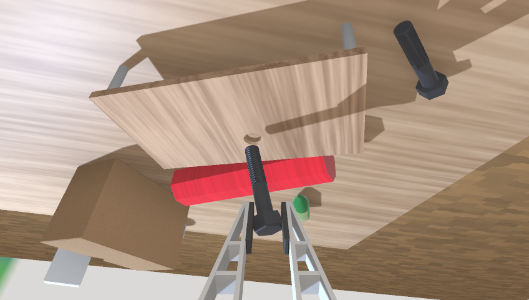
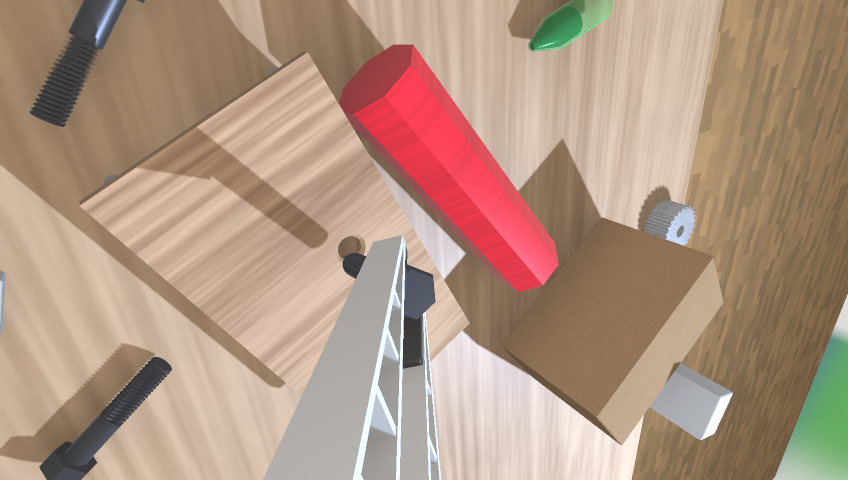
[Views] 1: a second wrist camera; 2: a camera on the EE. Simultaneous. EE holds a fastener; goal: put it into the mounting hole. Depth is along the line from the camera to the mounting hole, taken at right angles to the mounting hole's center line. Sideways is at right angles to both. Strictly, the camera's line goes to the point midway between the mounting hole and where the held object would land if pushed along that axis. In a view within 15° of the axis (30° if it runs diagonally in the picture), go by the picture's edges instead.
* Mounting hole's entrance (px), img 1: [253, 139]
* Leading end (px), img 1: [251, 149]
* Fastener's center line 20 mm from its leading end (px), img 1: [258, 180]
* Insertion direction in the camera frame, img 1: [0.06, -0.82, 0.56]
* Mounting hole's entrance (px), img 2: [351, 249]
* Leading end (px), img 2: [353, 263]
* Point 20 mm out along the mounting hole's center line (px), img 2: [377, 271]
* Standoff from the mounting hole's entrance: 9 mm
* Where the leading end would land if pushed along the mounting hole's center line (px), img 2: [342, 254]
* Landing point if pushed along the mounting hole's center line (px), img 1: [253, 135]
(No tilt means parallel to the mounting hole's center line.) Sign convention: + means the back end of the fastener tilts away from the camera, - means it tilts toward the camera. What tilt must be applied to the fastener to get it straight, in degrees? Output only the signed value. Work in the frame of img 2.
+15
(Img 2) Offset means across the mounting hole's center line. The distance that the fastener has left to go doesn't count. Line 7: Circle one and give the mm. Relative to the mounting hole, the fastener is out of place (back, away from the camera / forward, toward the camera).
Forward, toward the camera, 1 mm
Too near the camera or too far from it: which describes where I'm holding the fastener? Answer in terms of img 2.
Too near the camera.
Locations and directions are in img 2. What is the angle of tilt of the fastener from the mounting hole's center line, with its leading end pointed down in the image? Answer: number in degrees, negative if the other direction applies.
5
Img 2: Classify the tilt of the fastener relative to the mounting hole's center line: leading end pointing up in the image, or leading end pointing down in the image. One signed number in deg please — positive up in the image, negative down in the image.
-5
